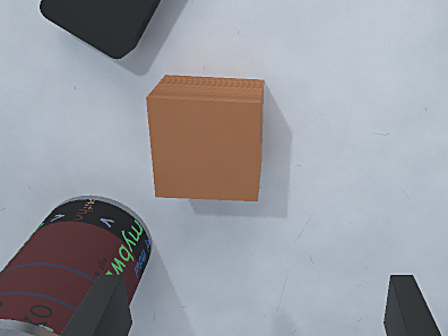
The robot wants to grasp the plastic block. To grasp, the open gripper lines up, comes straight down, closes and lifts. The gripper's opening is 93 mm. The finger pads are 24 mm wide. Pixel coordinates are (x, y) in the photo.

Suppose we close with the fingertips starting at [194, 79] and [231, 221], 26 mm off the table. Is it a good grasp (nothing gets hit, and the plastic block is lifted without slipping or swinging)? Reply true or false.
true
